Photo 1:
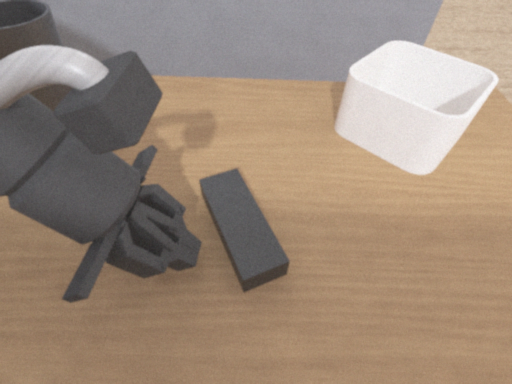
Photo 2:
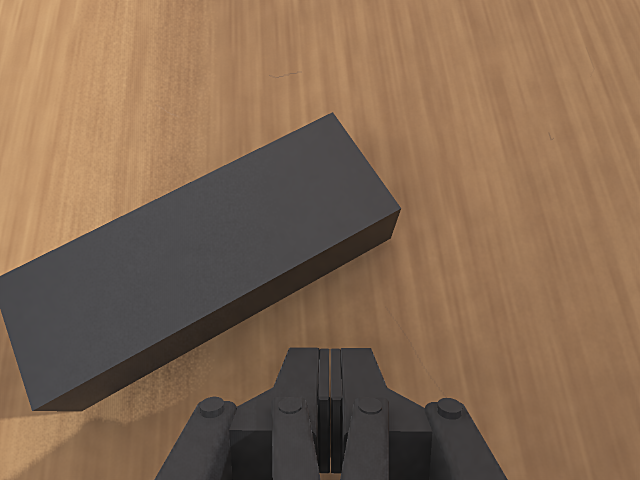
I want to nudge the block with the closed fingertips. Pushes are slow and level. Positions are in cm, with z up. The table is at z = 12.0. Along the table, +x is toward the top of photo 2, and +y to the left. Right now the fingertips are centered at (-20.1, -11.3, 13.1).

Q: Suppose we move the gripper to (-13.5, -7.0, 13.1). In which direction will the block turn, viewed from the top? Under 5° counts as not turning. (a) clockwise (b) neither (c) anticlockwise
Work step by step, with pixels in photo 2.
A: The push goes from (330, 381) to (191, 161).
In photo 2, it goes mostly up.
The center of mass is at (211, 257).
The push's line passes right of the center of mass.
Pushing up, right of the center of mass, turns it counterclockwise.
Answer: c

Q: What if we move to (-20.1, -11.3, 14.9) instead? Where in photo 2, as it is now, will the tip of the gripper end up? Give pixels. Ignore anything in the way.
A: (330, 377)
